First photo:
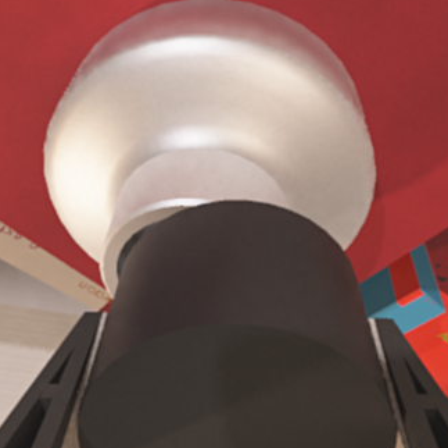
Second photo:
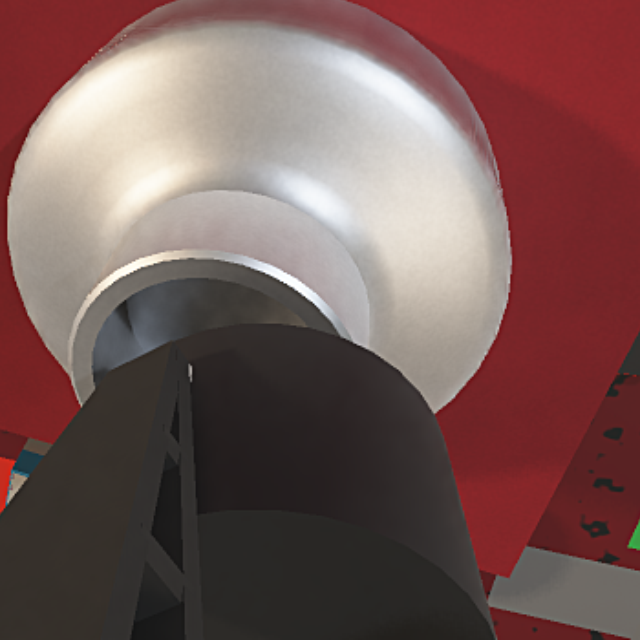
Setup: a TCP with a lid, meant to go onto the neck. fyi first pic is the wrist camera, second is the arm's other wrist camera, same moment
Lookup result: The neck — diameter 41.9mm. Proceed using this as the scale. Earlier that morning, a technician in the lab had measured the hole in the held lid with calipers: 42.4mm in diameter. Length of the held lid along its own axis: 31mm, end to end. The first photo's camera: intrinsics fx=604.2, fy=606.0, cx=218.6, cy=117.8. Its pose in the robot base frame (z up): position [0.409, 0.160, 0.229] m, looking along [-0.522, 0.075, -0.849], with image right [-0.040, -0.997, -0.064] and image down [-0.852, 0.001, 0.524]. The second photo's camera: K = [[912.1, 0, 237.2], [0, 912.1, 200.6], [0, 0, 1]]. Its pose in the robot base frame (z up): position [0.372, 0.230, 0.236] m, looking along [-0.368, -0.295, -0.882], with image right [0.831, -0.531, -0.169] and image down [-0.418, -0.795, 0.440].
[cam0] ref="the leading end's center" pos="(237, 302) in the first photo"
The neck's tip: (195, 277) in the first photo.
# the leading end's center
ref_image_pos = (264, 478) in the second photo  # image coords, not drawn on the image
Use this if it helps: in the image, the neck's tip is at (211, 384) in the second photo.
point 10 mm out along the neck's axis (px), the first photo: (190, 314)
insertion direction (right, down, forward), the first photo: [0.06, -0.52, 0.85]
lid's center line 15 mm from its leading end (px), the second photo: (263, 567)
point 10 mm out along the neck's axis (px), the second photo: (196, 432)
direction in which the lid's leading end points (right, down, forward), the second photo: [0.04, -0.40, 0.91]
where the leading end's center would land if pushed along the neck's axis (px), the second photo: (275, 423)
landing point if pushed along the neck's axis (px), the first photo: (239, 262)
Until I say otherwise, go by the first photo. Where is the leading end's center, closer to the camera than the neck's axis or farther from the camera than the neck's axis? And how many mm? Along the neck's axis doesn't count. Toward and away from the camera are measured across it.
5.6 mm closer
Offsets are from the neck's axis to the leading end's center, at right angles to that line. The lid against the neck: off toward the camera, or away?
toward the camera
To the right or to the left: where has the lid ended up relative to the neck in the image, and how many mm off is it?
To the right, 9.0 mm
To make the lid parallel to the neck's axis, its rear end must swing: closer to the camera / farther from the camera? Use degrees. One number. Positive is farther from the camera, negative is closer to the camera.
8.0
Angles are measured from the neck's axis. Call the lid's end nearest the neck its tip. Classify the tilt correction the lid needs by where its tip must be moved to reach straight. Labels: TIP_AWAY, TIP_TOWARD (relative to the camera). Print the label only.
TIP_TOWARD
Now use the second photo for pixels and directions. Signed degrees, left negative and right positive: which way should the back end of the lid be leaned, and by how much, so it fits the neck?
-6.8°
